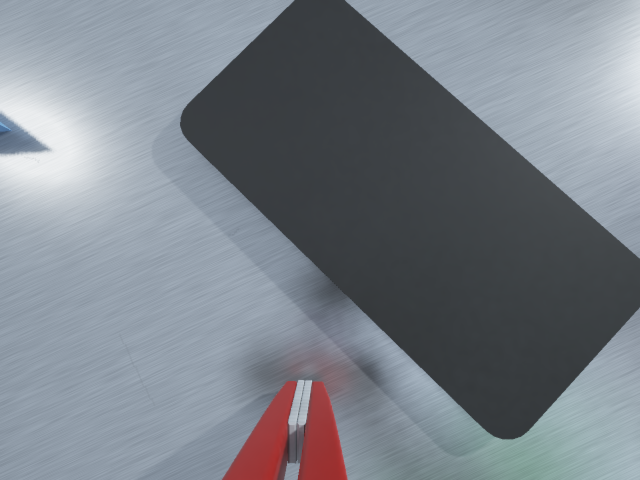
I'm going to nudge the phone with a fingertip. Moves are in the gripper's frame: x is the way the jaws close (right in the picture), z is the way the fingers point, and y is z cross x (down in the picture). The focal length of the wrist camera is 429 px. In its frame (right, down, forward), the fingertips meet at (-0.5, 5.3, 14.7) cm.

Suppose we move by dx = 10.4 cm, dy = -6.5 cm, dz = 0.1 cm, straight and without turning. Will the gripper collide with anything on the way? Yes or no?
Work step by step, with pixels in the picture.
Path of the gripper's tip: (305, 396) to (614, 204)
Height above the table: 0.5 cm to 1.3 cm
After 2.8 cm, a finger hits the phone at (394, 339).
Answer: Yes

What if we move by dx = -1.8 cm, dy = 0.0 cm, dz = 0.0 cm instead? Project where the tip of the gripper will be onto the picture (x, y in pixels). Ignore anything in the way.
(253, 396)
